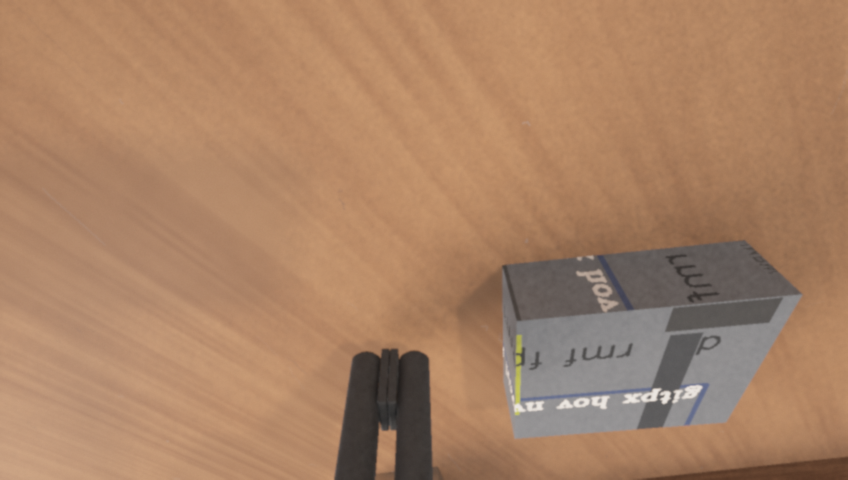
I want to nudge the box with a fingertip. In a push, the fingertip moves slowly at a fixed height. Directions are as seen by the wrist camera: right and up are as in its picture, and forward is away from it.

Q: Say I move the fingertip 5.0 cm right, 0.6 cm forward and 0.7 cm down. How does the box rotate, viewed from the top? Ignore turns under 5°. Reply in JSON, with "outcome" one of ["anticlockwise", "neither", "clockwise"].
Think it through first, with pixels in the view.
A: The push goes from [391, 362] to [547, 378].
In the view, it goes mostly right.
The center of mass is at [619, 347].
The push's line passes below the center of mass.
Pushing right, below the center of mass, turns it counterclockwise.
Answer: {"outcome": "anticlockwise"}
